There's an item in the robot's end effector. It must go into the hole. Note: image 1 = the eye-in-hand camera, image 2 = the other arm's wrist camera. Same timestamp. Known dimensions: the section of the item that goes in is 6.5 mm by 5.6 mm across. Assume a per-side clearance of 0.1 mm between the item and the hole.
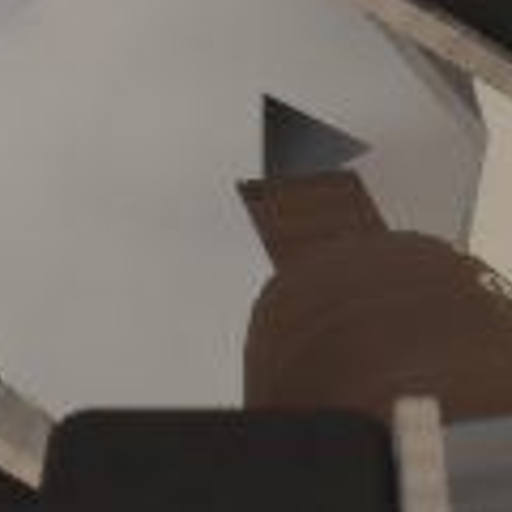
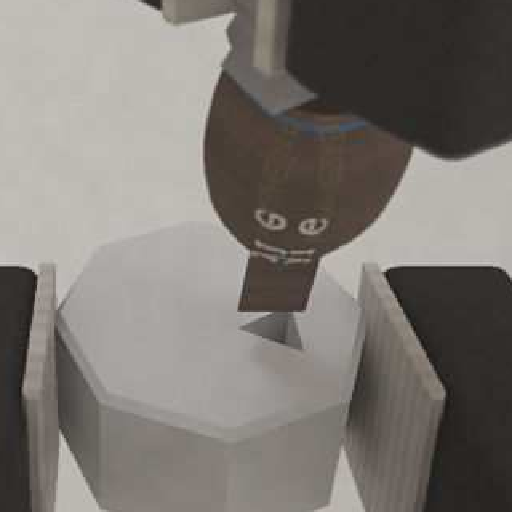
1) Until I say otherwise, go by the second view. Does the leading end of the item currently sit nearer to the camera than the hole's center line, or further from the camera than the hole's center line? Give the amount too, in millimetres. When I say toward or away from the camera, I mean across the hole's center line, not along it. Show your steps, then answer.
The second view: tip at [268, 296], hole at [277, 327]
The first view: tip at [293, 203], hole at [300, 149]
Let g be the gap along the axis, d the offset away from the second view's camera, and s the offset to the right in the second view
s ≈ -1.3 mm
In the second view it looks 2.8 mm out along the axis: 0.74 g + 0.67 d + 0.01 s = 2.8
In the first view it looks 2.7 mm out along the axis: 0.43 g - 0.72 d - 0.55 s = 2.7
Solving: g = 4.1 mm, d = -0.3 mm
Final answer: Nearer, 0.3 mm

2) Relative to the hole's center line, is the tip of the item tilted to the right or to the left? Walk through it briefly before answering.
Tip at [268, 296]
20 mm back along its center line: [304, 149]
If it were straight, that would be at [290, 117]
The difference has a component of 17.5 px to the right
At about 12.22 px/mm, that's 17.5 / 12.22 = 1.4 mm
Its back end leans asin(1.4 / 20) = 4° that way, so its tip points to the left
Final answer: Left

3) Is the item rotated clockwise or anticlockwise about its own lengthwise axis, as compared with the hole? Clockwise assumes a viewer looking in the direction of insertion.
Anticlockwise

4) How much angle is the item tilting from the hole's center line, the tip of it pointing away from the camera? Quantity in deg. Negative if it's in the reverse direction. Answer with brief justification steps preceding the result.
If it were straight, the item would be seen about 50° from end-on
It's seen about 38° from end-on
Its back end leans 50 - 38 = 12° nearer to the camera, so its tip points further from the camera
Final answer: 12

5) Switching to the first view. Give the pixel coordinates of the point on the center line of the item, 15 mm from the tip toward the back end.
[374, 367]

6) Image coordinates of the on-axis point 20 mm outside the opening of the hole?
[328, 335]

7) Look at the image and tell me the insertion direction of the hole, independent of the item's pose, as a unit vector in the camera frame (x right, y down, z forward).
[-0.05, -0.44, 0.90]

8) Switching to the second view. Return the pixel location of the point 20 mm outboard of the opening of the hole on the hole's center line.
[300, 158]

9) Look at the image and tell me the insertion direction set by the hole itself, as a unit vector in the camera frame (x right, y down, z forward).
[0.00, 0.84, 0.54]

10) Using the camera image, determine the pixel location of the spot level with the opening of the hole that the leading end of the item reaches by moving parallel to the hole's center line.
[264, 328]

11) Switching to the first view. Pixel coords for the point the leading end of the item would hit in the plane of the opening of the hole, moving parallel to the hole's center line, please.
[288, 169]

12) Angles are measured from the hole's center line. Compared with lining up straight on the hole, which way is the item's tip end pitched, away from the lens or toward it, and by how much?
Toward the lens, 7°

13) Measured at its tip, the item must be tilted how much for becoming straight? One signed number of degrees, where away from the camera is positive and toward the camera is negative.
+7°
